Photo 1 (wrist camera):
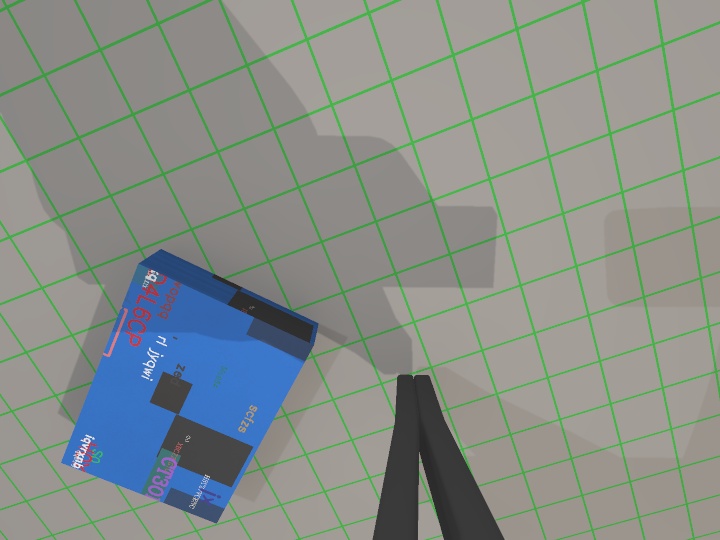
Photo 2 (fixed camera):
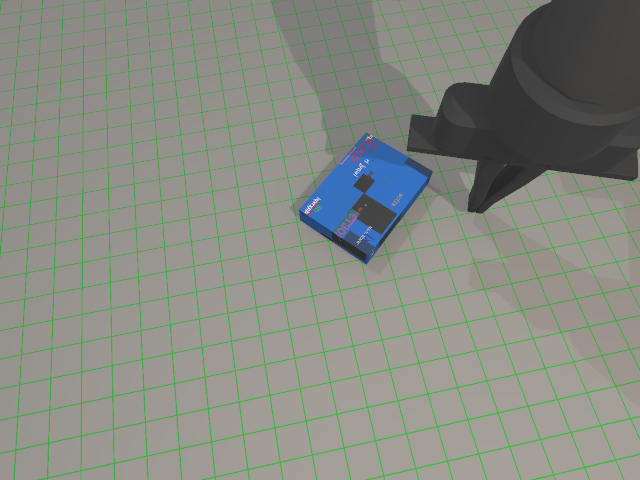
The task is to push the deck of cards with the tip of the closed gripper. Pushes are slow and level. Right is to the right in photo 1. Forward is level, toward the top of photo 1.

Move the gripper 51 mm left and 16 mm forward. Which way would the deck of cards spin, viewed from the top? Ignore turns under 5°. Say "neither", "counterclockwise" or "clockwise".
counterclockwise

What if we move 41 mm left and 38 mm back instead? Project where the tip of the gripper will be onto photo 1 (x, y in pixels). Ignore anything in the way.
(299, 479)

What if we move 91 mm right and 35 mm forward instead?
(699, 296)

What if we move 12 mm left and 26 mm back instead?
(377, 452)
